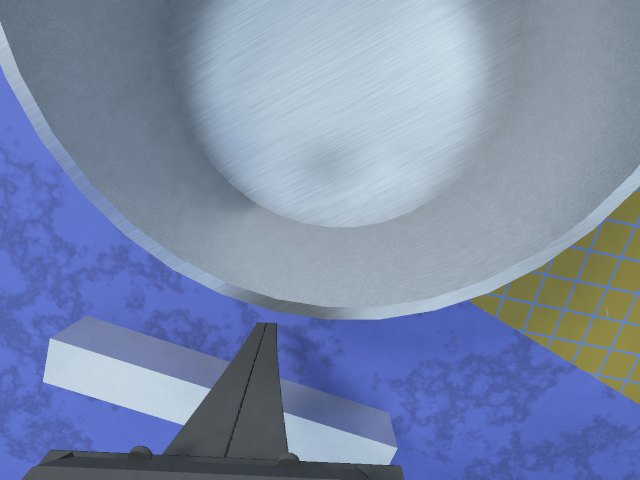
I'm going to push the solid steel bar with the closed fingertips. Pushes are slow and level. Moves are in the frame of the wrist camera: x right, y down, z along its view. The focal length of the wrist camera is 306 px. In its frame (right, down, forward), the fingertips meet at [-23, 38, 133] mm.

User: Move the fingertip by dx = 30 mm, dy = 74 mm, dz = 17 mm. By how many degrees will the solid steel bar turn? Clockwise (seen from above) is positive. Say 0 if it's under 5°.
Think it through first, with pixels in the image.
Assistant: The push goes from [267, 327] to [333, 467].
In the image, it goes mostly down.
The center of mass is at [229, 398]. Projected to the push's height, it's at [227, 403].
The push's line passes right of the center of mass.
Pushing down, right of the center of mass, turns it clockwise.
Answer: 20
